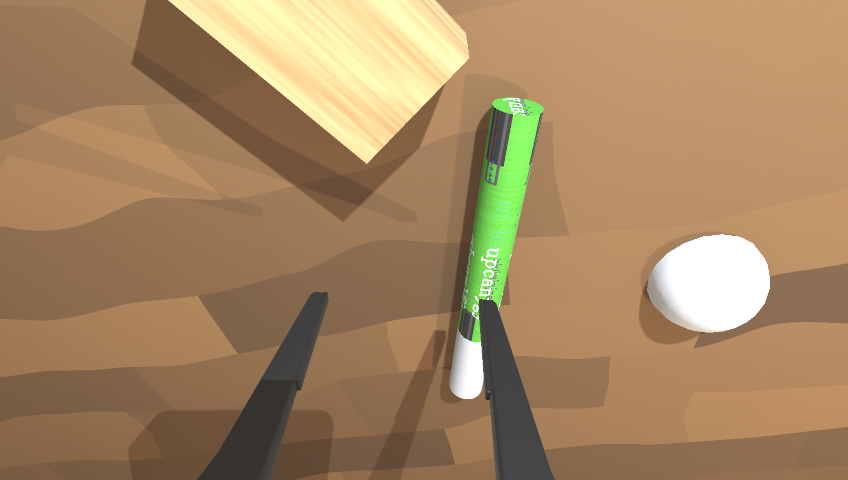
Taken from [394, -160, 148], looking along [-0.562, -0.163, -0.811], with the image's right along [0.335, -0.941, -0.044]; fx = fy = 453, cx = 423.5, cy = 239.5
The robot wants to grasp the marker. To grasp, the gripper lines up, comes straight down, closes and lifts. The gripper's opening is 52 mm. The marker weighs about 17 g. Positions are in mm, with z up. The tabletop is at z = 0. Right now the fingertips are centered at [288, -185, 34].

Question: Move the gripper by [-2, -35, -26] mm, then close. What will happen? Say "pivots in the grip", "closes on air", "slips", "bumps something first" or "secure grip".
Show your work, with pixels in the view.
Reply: Open fingertips: [423, 279] and [552, 285]
Their height above the table: 8 mm
Way in: clear.
The fingers overlap it by 8 mm from their tips.
Width at the pads: 15 mm
Once gripped, the pads press on it about 5° from head-on.
Weight: about 17 g
Center of mass: [485, 277], 3 mm horizontally from the middle of where it's gripped
The pads can hold that.
Answer: secure grip

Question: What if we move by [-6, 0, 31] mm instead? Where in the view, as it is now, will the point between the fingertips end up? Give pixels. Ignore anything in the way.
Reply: [388, 386]
